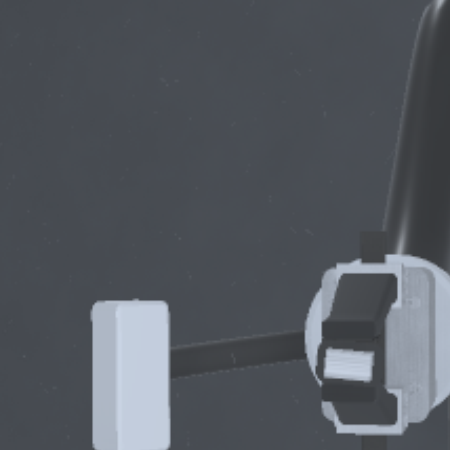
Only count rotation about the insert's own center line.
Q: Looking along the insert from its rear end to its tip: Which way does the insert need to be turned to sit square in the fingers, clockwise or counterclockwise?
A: clockwise
